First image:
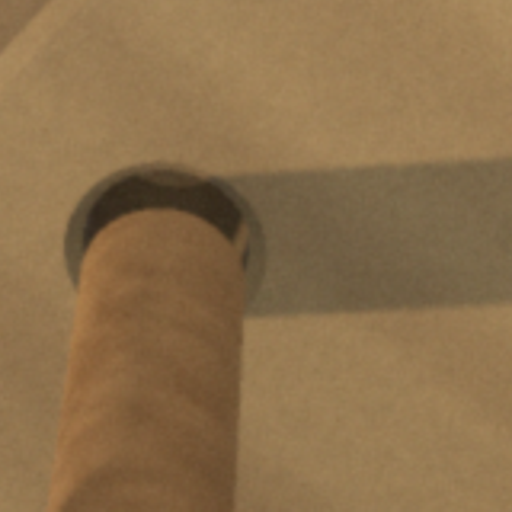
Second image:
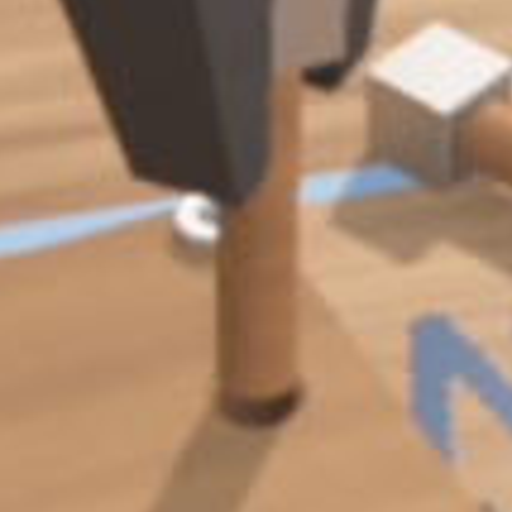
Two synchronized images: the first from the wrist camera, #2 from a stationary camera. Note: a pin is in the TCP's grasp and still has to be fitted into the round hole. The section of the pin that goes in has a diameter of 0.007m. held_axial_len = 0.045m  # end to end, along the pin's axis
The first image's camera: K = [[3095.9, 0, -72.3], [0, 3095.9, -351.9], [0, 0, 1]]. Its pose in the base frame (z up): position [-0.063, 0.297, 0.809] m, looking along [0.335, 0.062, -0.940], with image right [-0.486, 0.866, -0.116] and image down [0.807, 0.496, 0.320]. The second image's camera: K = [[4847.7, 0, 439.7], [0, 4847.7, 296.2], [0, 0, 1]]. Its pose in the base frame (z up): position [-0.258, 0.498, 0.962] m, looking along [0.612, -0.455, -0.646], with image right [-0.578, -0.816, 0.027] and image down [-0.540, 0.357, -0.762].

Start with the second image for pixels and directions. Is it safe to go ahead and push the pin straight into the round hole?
Yes. It's lined up and straight, so slide it straight in.
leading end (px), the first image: (162, 281)
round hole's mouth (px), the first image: (165, 252)
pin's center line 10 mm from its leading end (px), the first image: (150, 411)
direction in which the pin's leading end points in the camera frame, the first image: [0.12, -0.32, 0.94]
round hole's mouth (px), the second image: (255, 393)
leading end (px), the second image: (256, 371)
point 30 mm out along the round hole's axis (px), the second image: (256, 114)
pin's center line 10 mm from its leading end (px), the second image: (257, 280)
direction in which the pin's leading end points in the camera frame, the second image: [-0.03, 0.76, 0.64]
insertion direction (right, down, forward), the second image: [-0.03, 0.76, 0.65]
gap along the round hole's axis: 3 mm
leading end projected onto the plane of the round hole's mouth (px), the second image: (256, 394)
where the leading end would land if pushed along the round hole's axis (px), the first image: (165, 251)
